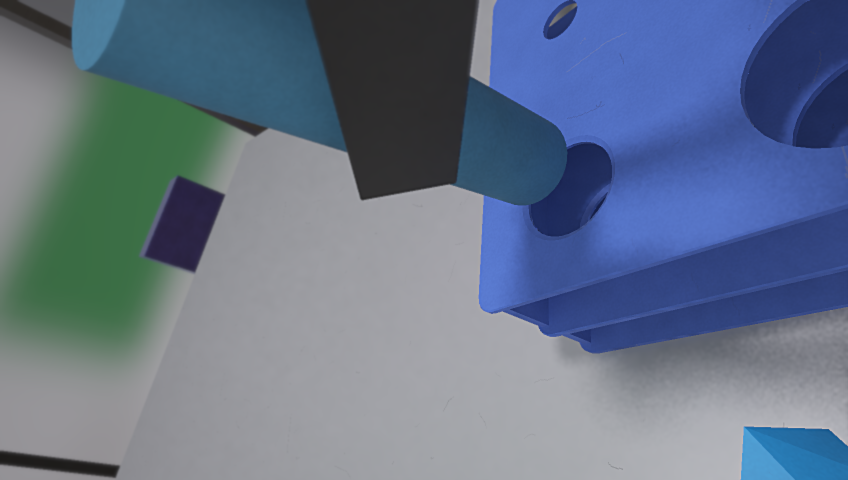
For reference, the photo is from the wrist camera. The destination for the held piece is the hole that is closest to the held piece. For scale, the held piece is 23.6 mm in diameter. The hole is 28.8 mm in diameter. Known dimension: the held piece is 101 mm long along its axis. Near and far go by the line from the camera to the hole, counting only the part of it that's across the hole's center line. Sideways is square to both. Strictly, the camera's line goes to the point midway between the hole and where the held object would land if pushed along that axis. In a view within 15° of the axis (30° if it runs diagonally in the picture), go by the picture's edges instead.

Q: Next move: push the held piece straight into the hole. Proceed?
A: No. Tilt the held piece's rear end 5° toward the top of the picture and 19° away from the viewer, pivoting on its tip. Then guide it straight in.
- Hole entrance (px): [565, 187]
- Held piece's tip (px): [526, 161]
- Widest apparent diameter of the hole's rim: 105 px
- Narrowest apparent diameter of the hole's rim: 69 px
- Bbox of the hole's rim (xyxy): [526, 140, 609, 235]
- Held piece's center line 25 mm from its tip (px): [469, 136]
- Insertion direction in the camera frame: [0.78, 0.35, 0.52]
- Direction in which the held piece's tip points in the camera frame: [0.67, 0.12, 0.73]
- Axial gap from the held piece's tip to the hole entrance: 15.9 mm
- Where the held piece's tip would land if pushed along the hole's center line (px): [565, 185]
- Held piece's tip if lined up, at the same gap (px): [526, 163]
